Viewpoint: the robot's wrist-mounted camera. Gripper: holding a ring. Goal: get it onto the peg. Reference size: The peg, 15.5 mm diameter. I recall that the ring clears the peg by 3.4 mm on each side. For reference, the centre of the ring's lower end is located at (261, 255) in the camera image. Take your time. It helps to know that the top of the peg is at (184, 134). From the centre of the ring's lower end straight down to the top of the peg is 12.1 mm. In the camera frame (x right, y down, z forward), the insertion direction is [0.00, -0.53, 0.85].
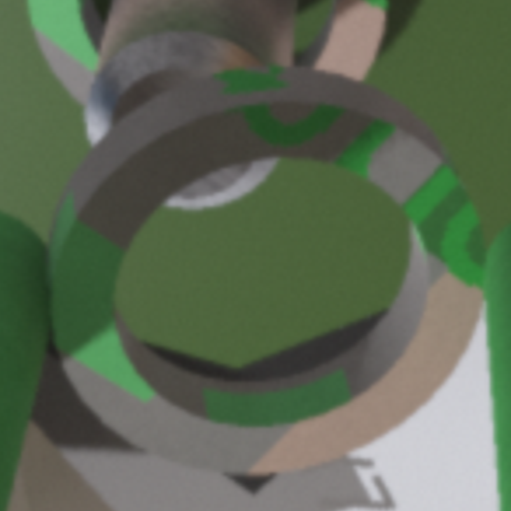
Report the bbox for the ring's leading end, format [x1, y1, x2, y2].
[46, 63, 467, 428]
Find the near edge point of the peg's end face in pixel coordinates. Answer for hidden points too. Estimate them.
(192, 68)
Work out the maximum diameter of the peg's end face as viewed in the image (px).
150
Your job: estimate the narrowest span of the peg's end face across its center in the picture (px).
130
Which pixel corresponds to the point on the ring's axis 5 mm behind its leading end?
(271, 292)
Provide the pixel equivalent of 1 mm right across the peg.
13.2
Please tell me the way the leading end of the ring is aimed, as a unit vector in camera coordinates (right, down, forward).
[-0.19, -0.52, 0.83]
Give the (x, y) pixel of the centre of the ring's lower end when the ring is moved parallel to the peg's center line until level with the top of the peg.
(269, 172)
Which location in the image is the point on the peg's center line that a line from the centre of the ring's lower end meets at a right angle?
(170, 216)
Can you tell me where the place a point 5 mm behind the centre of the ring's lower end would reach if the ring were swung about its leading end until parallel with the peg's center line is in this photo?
(257, 293)
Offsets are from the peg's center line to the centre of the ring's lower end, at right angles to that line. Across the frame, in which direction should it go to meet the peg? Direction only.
left
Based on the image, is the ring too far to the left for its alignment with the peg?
No
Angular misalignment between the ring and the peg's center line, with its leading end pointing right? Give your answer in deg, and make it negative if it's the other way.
-11
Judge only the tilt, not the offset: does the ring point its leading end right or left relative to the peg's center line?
Left
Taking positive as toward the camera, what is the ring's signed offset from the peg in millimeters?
-2 mm
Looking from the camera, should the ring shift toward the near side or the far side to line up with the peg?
Near side
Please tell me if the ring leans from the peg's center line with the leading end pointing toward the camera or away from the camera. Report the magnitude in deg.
2° away
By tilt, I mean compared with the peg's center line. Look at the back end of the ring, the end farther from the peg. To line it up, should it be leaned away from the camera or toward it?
Away
